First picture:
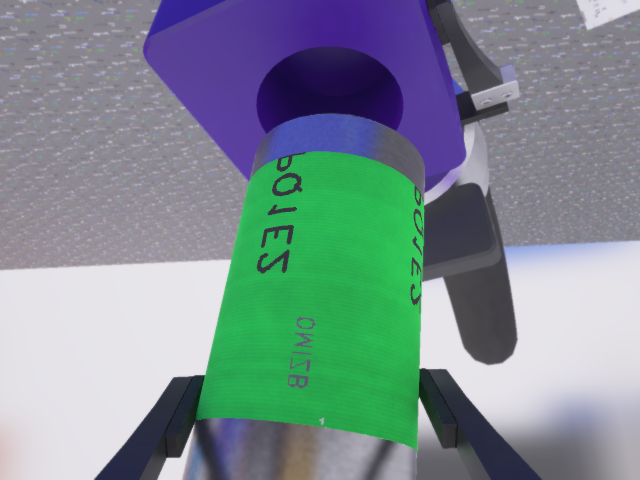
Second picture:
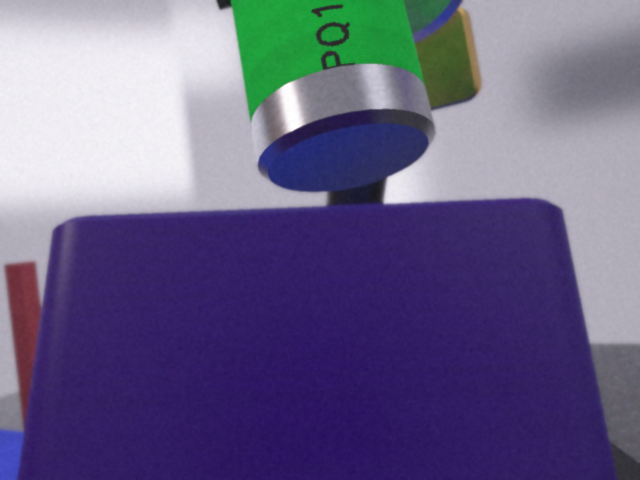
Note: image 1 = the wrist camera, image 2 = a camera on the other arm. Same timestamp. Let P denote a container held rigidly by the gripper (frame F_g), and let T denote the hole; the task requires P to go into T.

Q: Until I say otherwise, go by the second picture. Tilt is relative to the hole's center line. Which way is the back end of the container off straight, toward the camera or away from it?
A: Toward the camera, by 5°.
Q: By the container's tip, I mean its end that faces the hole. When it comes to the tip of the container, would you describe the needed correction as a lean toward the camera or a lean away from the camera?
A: Toward
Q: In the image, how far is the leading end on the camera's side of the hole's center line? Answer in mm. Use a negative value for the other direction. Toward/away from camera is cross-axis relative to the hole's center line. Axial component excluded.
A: -5
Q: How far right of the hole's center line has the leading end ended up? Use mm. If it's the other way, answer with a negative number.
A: 5
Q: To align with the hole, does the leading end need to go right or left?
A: Left
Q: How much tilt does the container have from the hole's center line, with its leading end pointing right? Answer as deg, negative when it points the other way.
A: 8
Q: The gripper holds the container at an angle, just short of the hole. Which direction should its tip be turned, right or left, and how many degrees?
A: Left, 8 degrees
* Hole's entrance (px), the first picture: [329, 111]
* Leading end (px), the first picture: [339, 165]
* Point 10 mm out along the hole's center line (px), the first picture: [328, 136]
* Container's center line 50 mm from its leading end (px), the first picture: [313, 375]
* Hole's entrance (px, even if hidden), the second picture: [329, 275]
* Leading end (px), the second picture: [348, 162]
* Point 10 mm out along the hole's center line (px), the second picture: [327, 228]
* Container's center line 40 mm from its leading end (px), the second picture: [316, 10]
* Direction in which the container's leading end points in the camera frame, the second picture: [0.18, 0.96, -0.23]
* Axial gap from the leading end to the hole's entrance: 27 mm
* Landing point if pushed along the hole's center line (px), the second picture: [355, 280]
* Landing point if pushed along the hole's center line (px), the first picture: [340, 93]
